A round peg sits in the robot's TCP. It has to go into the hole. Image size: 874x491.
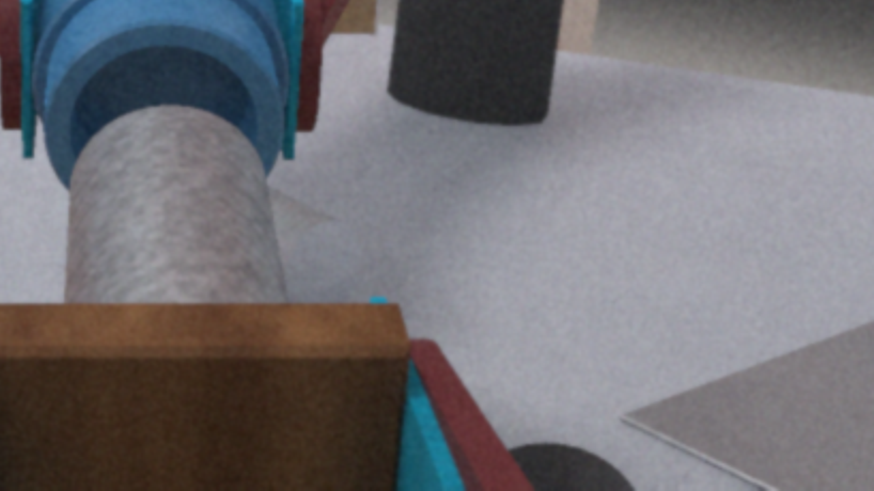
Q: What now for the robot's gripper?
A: It's lined up and straight, so guide it straight in.
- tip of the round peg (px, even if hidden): (167, 181)
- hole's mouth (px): (164, 130)
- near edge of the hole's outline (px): (158, 45)
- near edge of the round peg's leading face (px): (163, 115)
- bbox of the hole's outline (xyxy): [70, 46, 257, 211]
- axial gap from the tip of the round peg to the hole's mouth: 9.2 mm
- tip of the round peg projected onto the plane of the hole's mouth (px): (164, 130)
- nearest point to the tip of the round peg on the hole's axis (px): (167, 181)
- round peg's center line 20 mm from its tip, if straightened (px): (176, 320)
